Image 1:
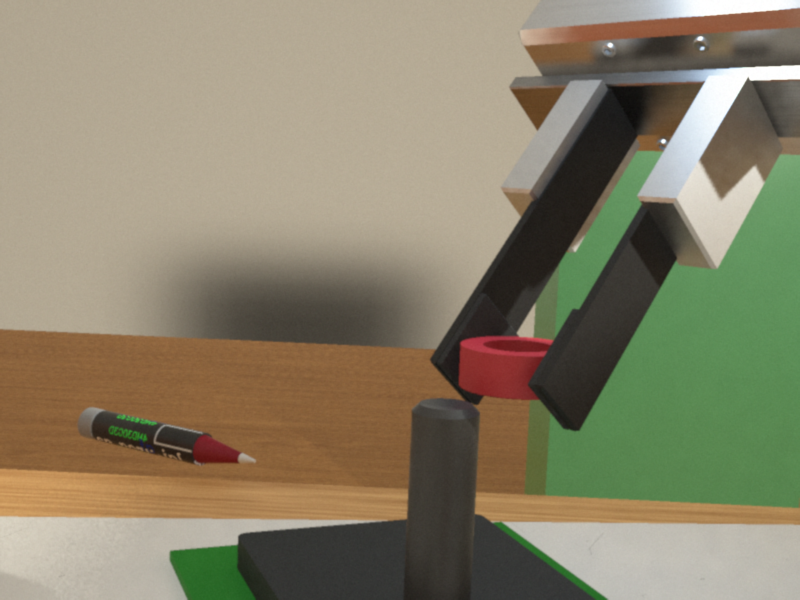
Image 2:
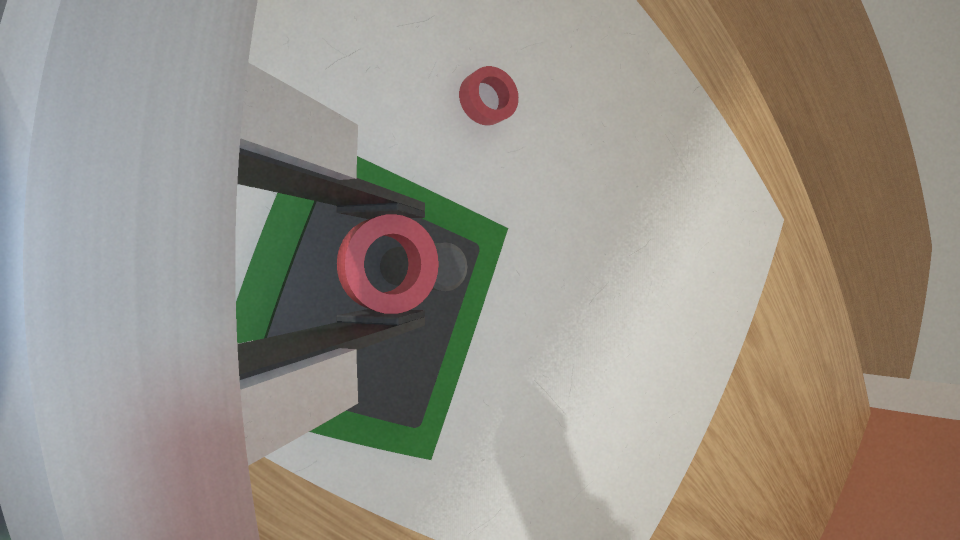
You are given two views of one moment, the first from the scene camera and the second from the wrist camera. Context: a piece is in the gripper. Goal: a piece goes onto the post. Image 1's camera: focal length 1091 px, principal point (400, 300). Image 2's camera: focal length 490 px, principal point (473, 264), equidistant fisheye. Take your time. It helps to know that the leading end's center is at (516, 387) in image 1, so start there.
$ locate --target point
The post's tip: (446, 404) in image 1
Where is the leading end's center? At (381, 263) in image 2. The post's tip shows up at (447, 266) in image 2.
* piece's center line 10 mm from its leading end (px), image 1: (517, 353)
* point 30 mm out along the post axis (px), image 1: (451, 294)
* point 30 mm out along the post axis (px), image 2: (487, 267)
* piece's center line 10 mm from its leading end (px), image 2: (391, 264)
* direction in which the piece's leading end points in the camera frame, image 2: [-0.48, 0.00, 0.88]
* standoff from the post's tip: 1.9 mm
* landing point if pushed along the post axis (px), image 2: (380, 263)
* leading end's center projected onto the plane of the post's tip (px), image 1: (515, 394)

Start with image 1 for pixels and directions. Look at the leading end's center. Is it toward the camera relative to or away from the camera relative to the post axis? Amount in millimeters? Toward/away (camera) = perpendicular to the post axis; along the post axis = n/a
away, 18.6 mm

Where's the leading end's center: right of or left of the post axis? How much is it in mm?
right, 19.2 mm

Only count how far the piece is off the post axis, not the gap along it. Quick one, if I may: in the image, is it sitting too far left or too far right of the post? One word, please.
right
